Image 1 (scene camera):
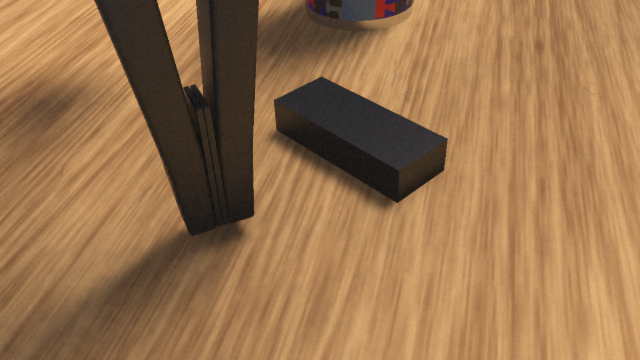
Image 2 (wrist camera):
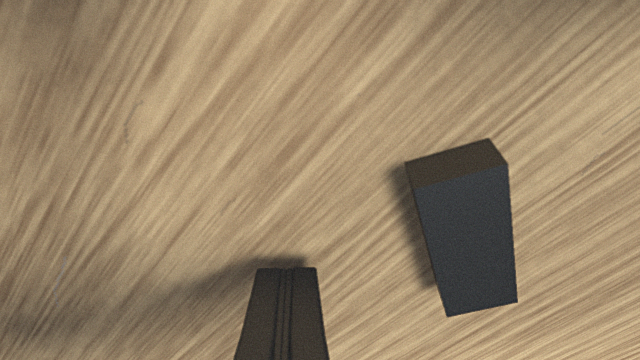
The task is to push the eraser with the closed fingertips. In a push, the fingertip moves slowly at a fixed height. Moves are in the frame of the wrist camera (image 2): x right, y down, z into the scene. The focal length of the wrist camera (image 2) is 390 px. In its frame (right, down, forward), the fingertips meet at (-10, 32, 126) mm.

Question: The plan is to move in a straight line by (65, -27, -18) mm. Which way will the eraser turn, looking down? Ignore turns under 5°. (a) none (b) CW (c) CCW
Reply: b

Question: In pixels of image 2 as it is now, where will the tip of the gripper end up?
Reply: (518, 198)

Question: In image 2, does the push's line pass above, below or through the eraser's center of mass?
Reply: Above it
